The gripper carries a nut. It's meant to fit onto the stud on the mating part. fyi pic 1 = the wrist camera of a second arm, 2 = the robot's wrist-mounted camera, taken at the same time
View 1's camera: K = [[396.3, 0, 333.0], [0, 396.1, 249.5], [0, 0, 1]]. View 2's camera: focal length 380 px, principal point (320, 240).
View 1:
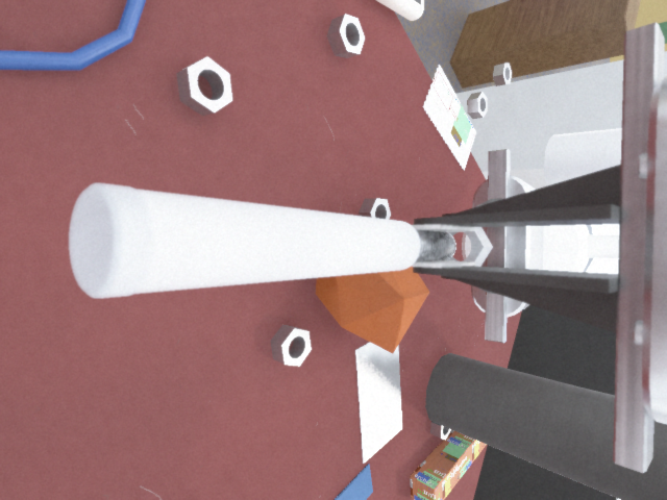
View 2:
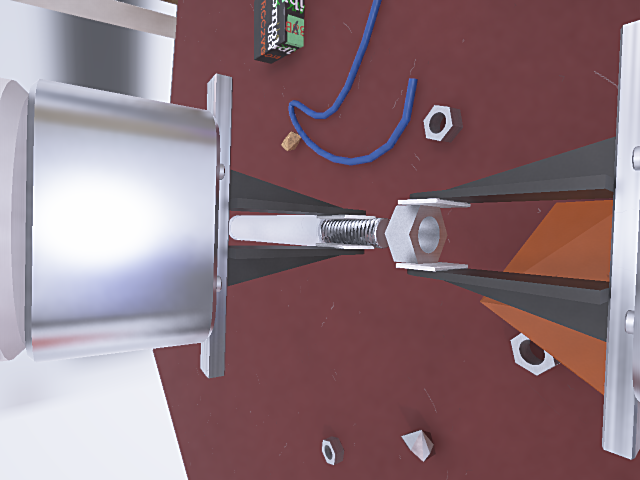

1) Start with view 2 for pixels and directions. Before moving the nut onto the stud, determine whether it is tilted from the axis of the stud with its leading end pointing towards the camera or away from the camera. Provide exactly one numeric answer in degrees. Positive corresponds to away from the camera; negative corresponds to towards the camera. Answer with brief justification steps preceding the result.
Leading end at (404, 233)
10 mm back along its center line: (428, 234)
If it were straight, that would be at (428, 234)
The difference has a component of 0.0 px away from the camera
At about 1.73 px/mm, that's 0.0 / 1.73 = 0.0 mm
Its back end leans asin(0.0 / 10) = 0° that way
=> 0
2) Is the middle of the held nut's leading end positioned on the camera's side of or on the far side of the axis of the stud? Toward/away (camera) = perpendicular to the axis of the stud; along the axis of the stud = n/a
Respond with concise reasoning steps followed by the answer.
View 2: leading end at (404, 233), stud at (385, 233)
View 1: leading end at (454, 246), stud at (440, 246)
Let g be the gap along the axis, d the offset away from view 2's camera, and s the offset downward in view 2
s ≈ 0.0 mm
In view 2 it looks 6.6 mm out along the axis: 0.76 g + 0.64 d = 6.6
In view 1 it looks 5.1 mm out along the axis: 0.38 g - 0.93 d = 5.1
Solving: g = 9.9 mm, d = -1.4 mm
=> Camera's side
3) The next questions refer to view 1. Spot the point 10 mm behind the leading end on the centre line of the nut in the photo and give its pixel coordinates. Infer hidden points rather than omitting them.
(463, 246)
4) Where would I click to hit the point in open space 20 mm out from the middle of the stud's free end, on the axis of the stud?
(460, 246)
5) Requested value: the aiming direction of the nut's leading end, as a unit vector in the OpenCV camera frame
[-0.61, 0.00, -0.79]
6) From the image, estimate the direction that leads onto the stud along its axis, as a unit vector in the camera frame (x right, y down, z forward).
[-0.61, 0.00, -0.79]
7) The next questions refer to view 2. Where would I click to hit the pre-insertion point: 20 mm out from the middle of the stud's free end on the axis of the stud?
(431, 234)
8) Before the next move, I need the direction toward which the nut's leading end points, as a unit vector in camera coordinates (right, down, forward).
[-0.64, -0.04, 0.76]
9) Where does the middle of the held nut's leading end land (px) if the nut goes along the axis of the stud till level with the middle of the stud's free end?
(383, 233)
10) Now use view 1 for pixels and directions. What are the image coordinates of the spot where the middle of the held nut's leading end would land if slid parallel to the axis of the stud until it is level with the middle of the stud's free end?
(444, 246)
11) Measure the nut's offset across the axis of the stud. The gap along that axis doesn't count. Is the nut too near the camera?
Yes
